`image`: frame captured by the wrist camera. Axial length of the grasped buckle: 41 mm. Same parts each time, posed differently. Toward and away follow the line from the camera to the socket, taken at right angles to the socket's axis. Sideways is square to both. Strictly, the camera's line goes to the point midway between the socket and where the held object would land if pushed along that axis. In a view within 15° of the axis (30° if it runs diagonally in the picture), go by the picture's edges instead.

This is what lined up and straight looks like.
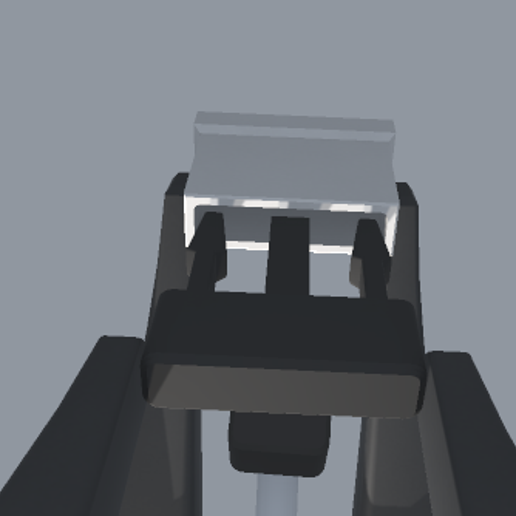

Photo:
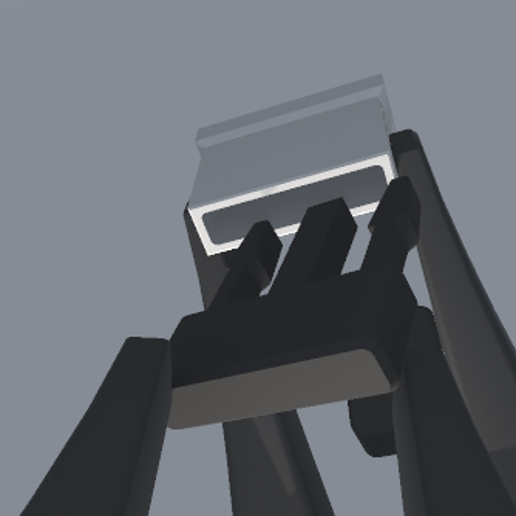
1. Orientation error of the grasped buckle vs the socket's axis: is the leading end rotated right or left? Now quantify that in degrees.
Right, 14°
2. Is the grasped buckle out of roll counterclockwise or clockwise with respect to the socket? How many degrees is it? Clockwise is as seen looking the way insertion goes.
Counterclockwise, 10°
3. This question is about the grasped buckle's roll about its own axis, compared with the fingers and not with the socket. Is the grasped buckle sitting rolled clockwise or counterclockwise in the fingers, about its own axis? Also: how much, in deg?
Counterclockwise, 30°
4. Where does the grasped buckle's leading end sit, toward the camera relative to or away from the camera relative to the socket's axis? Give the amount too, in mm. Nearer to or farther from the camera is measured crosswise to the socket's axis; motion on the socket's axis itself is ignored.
Toward, 2.0 mm
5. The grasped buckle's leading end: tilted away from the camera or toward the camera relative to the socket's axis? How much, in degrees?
Toward, 6°
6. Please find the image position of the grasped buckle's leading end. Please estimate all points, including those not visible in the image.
(333, 215)
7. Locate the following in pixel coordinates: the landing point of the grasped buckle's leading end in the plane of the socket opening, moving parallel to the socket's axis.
(332, 195)

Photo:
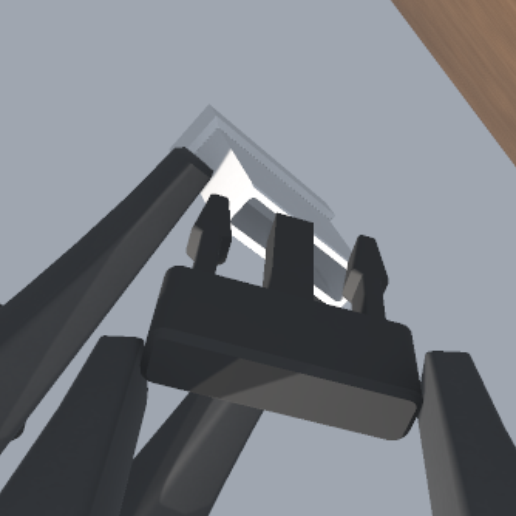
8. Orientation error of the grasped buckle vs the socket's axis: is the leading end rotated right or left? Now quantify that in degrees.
Right, 16°
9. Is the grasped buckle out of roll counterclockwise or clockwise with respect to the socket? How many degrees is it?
Counterclockwise, 29°
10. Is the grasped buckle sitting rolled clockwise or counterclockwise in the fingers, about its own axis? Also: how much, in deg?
Clockwise, 15°
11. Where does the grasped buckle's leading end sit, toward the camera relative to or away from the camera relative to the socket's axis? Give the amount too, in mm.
Toward, 16.5 mm
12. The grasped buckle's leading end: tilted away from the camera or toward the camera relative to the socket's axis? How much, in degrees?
Away, 10°
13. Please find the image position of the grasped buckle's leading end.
(289, 231)
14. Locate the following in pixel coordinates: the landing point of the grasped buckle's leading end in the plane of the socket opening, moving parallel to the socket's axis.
(263, 188)
